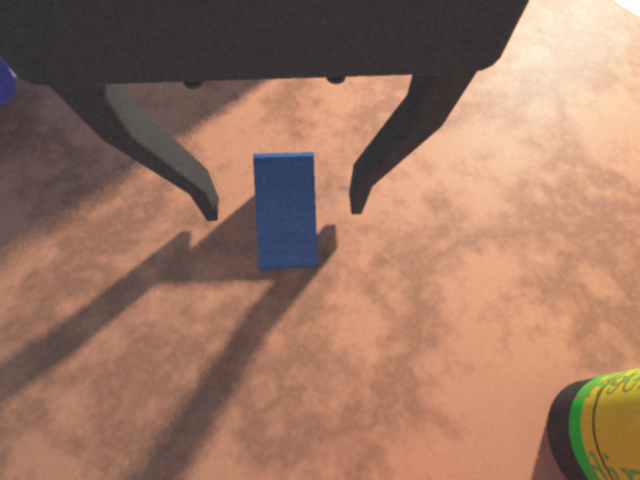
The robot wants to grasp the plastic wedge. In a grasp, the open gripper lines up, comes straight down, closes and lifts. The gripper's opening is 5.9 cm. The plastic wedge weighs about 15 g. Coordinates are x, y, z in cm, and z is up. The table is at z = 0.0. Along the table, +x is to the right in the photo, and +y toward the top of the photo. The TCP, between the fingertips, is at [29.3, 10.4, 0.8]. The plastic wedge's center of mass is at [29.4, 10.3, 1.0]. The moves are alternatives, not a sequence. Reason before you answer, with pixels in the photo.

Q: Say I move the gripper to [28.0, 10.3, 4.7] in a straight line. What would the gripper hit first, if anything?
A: Path of the gripper's tip: [284, 205] to [241, 154]
Height above the table: 0.8 cm to 4.7 cm
Nothing is in the way.
Answer: Nothing

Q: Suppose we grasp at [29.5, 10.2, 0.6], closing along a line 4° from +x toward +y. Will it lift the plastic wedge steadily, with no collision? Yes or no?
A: Open fingertips: [221, 214] and [352, 208]
Their height above the table: 0.6 cm
Way in: clear.
The fingers overlap it by 1.7 cm from their tips.
Width at the pads: 2.5 cm
Once gripped, the pads press on it head-on.
Weight: about 15 g
Center of mass: [286, 205], 0.1 cm horizontally from the middle of where it's gripped
The pads can hold that.
Answer: Yes

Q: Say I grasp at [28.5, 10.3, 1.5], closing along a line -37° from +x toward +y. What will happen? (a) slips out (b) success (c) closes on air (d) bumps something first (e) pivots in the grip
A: Open fingertips: [214, 165] and [319, 237]
Their height above the table: 1.5 cm
Way in: clear.
The fingers overlap it by 1.1 cm from their tips.
They meet a corner or a slope.
That's too steep for friction to hold.
Answer: a

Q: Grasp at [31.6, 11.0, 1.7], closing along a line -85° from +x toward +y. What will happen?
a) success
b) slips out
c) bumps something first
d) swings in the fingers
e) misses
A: Open fingertips: [328, 131] and [342, 246]
Their height above the table: 1.7 cm
Way in: clear.
Between the pads: nothing. They close 0.2 cm to the side of it.
Answer: e

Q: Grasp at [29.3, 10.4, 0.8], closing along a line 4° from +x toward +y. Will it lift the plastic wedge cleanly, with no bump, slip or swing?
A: Open fingertips: [218, 208] and [349, 202]
Their height above the table: 0.8 cm
Way in: clear.
The fingers overlap it by 1.6 cm from their tips.
Width at the pads: 2.5 cm
Once gripped, the pads press on it head-on.
Weight: about 15 g
Center of mass: [286, 205], 0.1 cm horizontally from the middle of where it's gripped
The pads can hold that.
Answer: Yes.
